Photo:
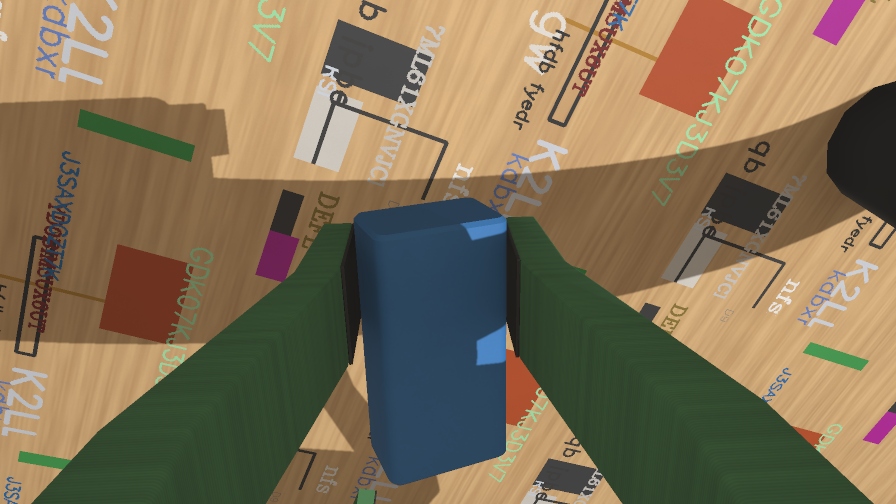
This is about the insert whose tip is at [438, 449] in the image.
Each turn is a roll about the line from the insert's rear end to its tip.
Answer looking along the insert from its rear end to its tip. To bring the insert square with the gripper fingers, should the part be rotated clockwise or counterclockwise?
clockwise
